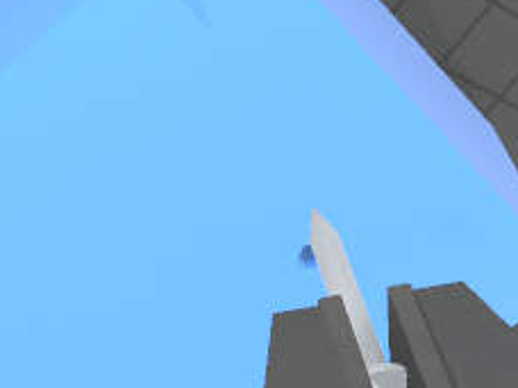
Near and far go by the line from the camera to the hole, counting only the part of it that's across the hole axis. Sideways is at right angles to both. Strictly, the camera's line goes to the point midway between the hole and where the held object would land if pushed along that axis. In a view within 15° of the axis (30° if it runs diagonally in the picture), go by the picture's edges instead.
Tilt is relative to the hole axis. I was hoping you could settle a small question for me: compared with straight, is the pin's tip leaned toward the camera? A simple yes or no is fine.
Yes
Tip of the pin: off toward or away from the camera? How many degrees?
Toward, 6.5°
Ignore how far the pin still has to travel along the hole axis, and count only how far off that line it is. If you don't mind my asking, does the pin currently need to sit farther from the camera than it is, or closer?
farther
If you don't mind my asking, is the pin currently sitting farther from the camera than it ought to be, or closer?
closer
